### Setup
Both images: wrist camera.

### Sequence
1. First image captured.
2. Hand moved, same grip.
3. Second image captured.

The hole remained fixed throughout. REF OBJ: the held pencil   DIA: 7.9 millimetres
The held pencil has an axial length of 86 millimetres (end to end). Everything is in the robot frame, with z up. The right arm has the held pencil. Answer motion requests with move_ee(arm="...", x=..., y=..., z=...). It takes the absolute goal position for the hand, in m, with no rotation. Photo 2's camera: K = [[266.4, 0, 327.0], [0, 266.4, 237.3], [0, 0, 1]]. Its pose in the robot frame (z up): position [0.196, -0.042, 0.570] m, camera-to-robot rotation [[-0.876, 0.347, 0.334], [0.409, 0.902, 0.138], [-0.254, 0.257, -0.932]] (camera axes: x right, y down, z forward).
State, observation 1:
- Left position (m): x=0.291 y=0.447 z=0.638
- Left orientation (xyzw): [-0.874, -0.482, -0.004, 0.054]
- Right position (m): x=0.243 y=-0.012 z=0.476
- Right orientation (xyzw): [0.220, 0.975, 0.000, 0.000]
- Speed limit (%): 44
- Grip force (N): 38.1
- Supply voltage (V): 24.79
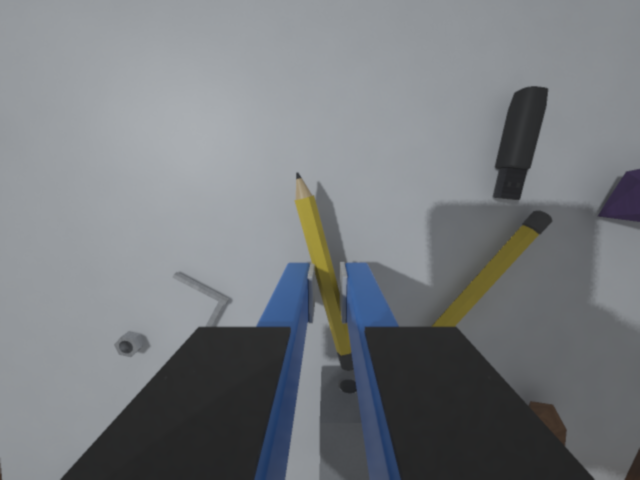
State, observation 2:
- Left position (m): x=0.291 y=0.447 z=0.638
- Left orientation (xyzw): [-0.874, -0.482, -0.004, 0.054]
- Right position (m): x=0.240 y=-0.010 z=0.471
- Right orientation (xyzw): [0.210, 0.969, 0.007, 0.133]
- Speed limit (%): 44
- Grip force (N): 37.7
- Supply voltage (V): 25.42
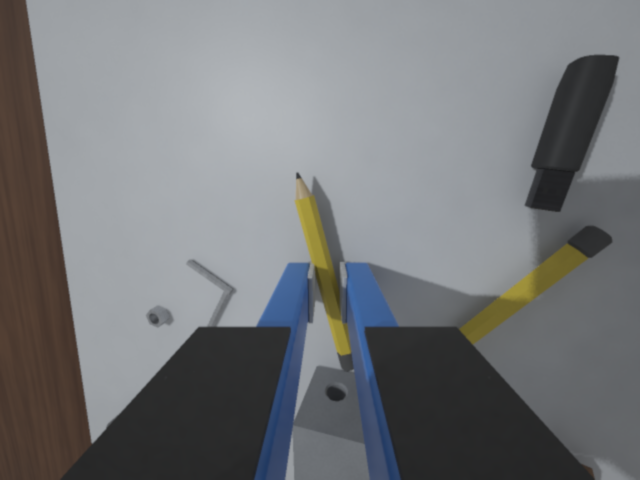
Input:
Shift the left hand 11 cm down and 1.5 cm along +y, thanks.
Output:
move_ee(arm="left", x=0.291, y=0.462, z=0.528)
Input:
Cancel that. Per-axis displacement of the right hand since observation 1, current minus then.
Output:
x=-0.003 y=0.002 z=-0.005
